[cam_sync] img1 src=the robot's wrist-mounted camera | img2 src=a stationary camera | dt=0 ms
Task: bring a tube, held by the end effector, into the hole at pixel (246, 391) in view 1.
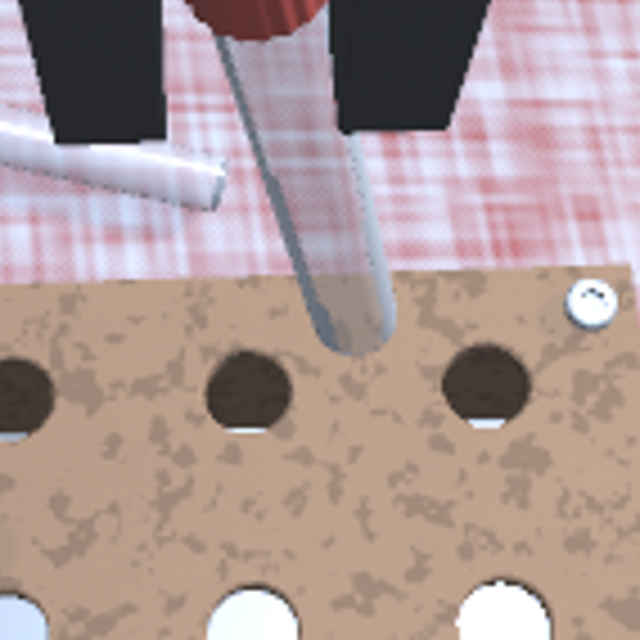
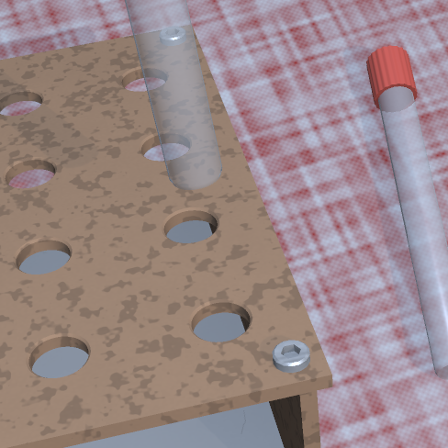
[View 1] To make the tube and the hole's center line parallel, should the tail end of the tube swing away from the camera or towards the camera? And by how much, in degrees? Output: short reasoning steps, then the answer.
Tip at [355, 318]
50 mm back along its center line: [307, 145]
If it were straight, that would be at [365, 108]
The difference has a component of 33.6 px towards the camera
At about 10.1 px/mm, that's 33.6 / 10.1 = 3.3 mm
Its tail end leans asin(3.3 / 50) = 4° that way, so its tip points away from the camera
Answer: away, 4 degrees

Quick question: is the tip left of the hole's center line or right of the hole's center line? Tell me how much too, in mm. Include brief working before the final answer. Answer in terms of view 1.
Tip at [355, 318], hole at [246, 391]
Gap along the axis ≈ 19.5 mm
Pushed straight in, it lands at [352, 378]
Its miss has a component of 106.4 px right
Scale that way ≈ 8.36 px/mm
Offset = 106.4 / 8.36 = 12.7 mm
Answer: right, 12.7 mm

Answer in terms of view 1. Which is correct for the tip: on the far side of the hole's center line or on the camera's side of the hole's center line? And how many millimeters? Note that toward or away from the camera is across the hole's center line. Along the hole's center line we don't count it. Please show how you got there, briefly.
View 1: tip at [355, 318], hole at [246, 391]
View 2: tip at [196, 177], hole at [190, 224]
Let g be the gap along the axis, d the offset away from view 1's camera, and s the offset to the right in view 1
s ≈ 12.7 mm
In view 1 it looks 6.8 mm out along the axis: 0.34 g + 0.94 d - 0.07 s = 6.8
In view 2 it looks 8.0 mm out along the axis: 0.8 g + 0.05 d - 0.6 s = 8.0
Solving: g = 19.5 mm, d = 1.1 mm
Answer: far side, 1.1 mm
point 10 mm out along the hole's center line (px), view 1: [243, 361]
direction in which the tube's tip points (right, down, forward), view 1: [0.15, 0.39, 0.91]
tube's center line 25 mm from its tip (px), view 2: [165, 42]
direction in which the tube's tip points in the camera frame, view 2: [0.16, 0.78, 0.60]
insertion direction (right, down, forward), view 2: [0.08, 0.73, 0.68]
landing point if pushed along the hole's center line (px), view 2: [209, 264]

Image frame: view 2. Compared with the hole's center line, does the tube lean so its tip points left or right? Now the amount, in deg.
right, 4 degrees
